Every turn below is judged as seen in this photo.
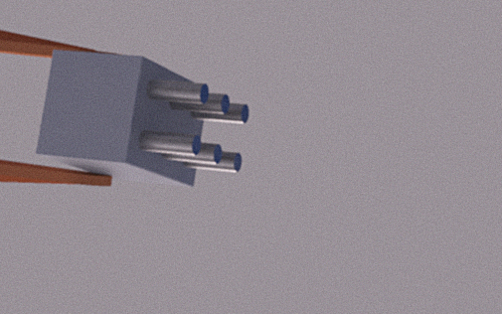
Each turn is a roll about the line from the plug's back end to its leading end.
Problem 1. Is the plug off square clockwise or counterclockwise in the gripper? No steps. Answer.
clockwise

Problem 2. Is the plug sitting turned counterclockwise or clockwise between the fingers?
clockwise
